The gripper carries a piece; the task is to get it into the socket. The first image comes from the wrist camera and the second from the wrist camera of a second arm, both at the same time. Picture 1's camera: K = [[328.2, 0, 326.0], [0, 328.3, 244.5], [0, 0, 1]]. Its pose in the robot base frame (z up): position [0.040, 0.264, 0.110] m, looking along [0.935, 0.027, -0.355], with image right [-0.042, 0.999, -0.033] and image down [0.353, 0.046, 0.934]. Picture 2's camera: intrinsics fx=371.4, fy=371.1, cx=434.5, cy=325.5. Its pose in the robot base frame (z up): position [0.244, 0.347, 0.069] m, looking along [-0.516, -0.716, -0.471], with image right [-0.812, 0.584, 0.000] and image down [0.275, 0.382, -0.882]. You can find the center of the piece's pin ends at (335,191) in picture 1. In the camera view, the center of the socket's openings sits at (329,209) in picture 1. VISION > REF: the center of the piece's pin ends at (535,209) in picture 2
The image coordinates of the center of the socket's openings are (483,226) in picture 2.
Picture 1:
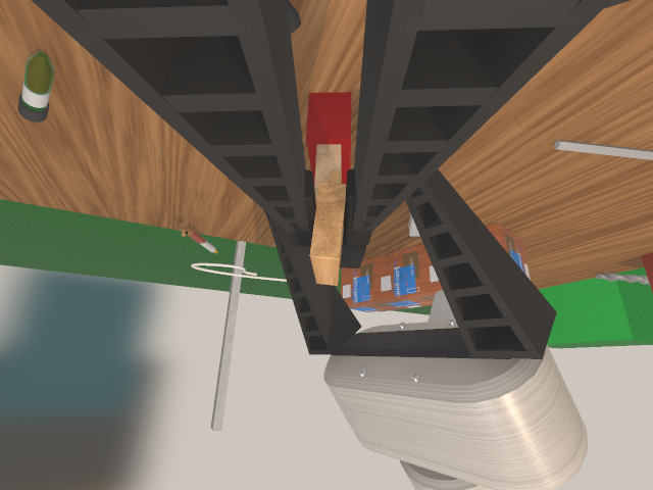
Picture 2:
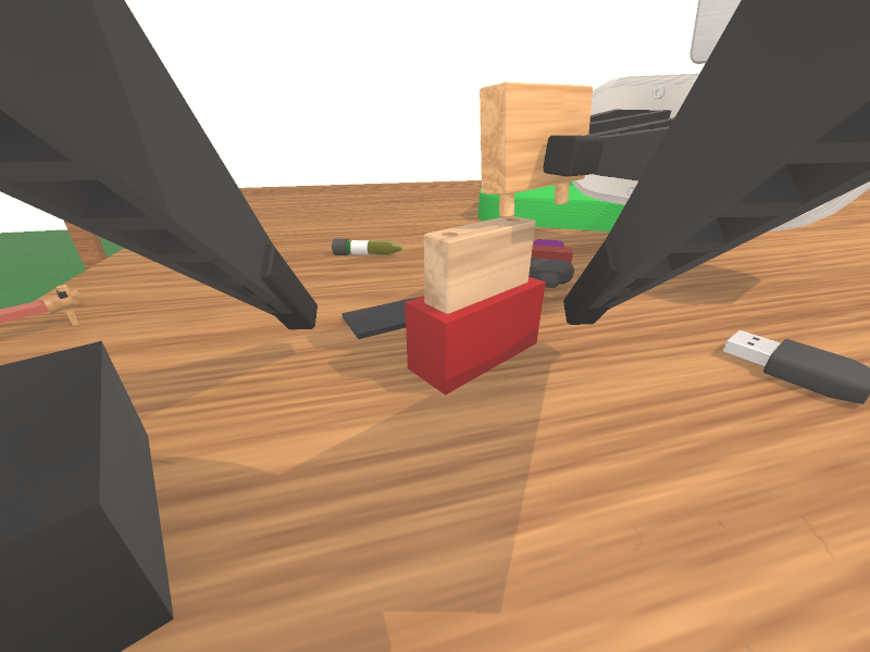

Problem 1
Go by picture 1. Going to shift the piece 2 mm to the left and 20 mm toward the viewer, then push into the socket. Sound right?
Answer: Not yet. That move goes the wrong way. Tilt the piece's back end 4.6 deg to the right and 2.0 deg toward the viewer, pivoting on its leading end. Shift the piece 2 mm to the left and 20 mm away from the viewer. Then guide it straight in.
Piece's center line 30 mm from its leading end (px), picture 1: (326,267)
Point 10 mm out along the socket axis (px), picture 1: (328,229)
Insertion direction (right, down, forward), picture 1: [0.03, -0.93, 0.35]
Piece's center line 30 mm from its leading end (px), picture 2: (539,97)
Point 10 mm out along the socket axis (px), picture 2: (485,189)
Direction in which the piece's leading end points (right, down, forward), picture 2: [0.08, 0.90, 0.43]
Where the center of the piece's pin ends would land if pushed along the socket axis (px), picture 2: (534,218)
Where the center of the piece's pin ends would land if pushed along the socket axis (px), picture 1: (335,185)
